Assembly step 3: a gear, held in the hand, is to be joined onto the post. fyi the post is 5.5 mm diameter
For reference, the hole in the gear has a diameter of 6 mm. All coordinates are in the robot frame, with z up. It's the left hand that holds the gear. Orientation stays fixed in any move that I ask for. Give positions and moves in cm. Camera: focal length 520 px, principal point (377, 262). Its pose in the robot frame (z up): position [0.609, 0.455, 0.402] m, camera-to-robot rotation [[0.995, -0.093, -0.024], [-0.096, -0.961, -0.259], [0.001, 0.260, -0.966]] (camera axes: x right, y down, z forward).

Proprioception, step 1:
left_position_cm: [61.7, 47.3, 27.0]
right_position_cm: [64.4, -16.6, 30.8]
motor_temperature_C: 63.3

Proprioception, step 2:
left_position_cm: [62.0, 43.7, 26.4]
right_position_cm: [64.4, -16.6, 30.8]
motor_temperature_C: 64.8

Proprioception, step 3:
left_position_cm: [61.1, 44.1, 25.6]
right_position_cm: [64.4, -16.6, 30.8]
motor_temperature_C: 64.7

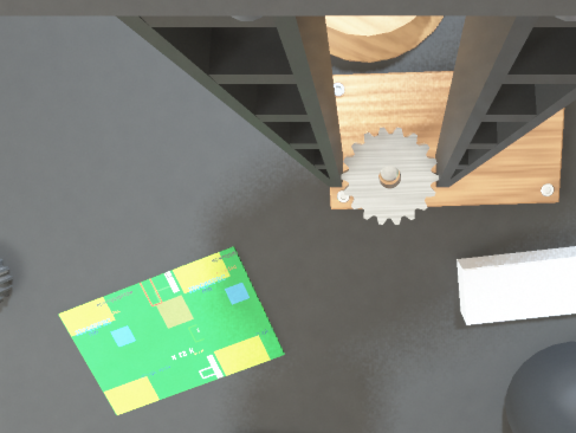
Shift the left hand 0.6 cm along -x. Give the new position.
[60.5, 44.1, 25.6]
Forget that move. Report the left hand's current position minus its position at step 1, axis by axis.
[-0.6, -3.2, -1.4]
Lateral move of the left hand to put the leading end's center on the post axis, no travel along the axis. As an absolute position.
[61.1, 44.1, 25.6]
